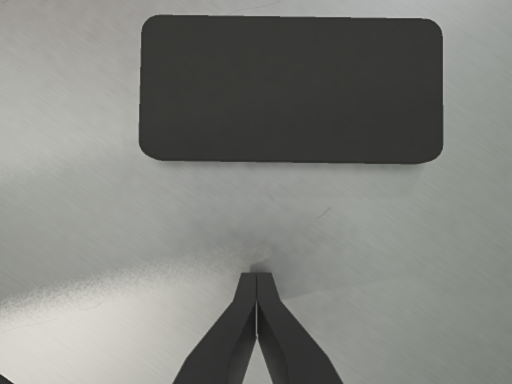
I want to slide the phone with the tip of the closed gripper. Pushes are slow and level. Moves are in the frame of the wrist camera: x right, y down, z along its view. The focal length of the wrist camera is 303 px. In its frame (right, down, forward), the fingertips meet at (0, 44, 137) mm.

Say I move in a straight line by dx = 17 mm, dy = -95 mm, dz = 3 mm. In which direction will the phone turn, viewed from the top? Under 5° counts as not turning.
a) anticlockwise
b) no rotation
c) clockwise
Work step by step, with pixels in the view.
The push goes from (256, 289) to (292, 82).
In the view, it goes mostly up.
The center of mass is at (290, 91).
The push's line passes through the center of mass.
Pushing up, through the center of mass, slides it with almost no turn.
Answer: b

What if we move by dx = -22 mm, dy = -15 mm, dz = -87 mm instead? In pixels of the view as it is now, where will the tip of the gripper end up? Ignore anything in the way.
(120, 370)

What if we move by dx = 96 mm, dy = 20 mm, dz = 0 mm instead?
(469, 334)
